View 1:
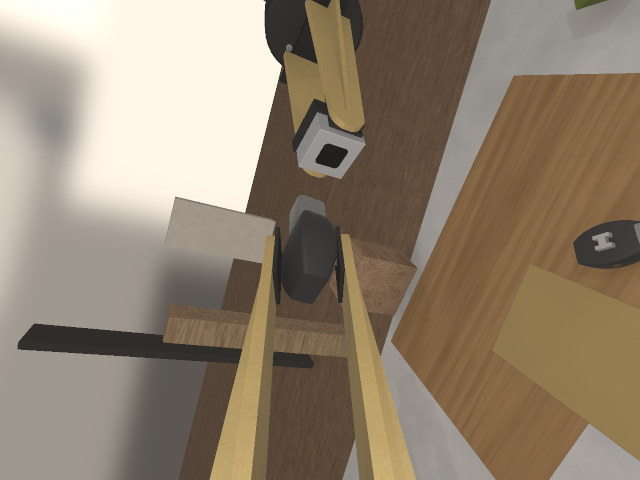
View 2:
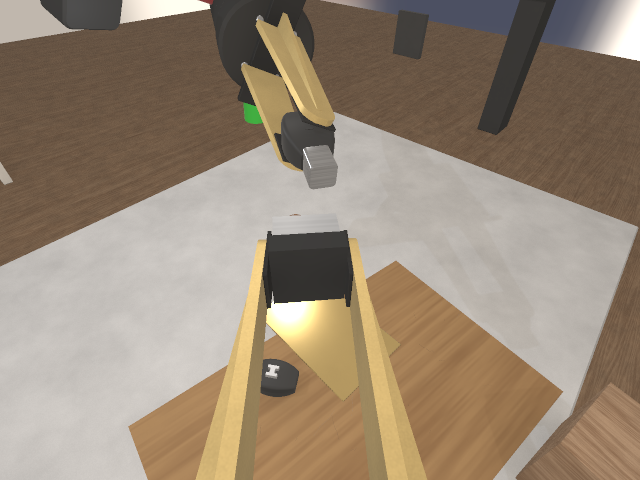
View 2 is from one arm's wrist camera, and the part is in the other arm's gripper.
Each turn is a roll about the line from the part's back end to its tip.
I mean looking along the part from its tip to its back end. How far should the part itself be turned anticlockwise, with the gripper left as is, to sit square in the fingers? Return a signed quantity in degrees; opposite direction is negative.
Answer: -24
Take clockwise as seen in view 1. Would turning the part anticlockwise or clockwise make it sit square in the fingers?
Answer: Anticlockwise
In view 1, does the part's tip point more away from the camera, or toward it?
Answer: Away
